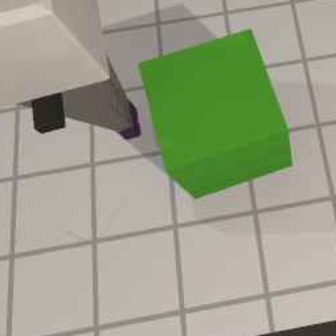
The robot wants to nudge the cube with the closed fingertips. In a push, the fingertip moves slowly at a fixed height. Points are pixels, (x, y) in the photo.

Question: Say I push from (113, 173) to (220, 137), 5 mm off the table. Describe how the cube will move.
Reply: It slides along with almost no turn.
